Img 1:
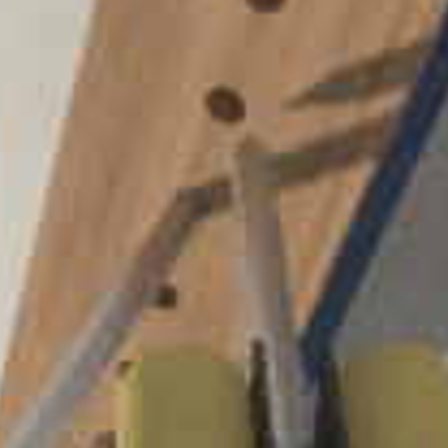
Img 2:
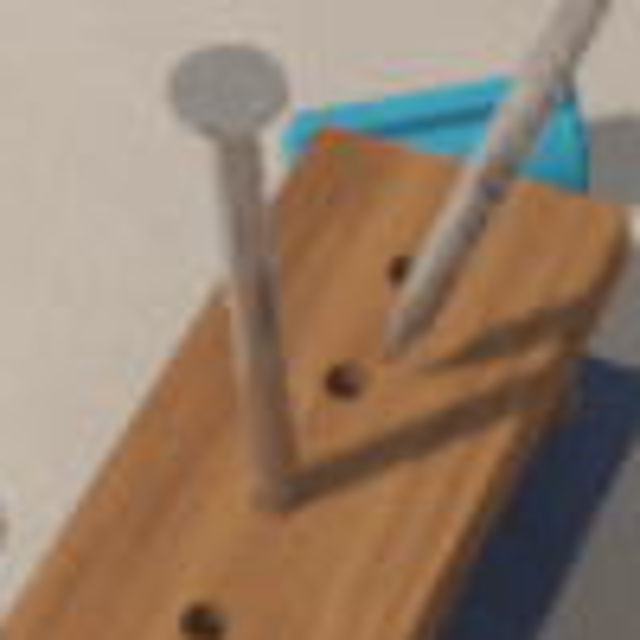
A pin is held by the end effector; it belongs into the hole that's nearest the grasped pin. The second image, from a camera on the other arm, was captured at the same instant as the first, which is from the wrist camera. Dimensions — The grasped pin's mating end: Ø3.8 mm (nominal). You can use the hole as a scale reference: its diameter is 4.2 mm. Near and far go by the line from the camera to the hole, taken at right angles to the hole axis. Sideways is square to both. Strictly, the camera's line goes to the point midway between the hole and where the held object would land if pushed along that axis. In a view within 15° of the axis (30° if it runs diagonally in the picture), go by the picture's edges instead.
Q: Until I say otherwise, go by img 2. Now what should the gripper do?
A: Tilt the pin's rear end 26 degrees to the left and 8 degrees toward the viewer, pivoting on its tip. Move the pin 3.4 mm to the left and 1.1 mm away from the viewer. Then guide it straight in.
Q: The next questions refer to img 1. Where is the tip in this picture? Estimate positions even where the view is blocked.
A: (247, 135)
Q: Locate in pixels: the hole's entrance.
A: (225, 105)
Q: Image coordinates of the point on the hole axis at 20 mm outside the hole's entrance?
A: (139, 230)
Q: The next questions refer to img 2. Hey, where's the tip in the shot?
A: (385, 363)
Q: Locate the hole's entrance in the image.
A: (346, 381)
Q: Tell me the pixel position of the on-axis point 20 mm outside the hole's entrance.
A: (331, 216)
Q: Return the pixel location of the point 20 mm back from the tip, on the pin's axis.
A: (484, 183)
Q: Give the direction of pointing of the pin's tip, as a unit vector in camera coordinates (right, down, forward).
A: [-0.39, 0.67, 0.64]
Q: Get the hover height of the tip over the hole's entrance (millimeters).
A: 3.1
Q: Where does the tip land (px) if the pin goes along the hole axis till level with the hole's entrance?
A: (387, 388)
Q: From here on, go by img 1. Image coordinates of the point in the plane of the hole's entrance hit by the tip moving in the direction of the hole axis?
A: (260, 117)
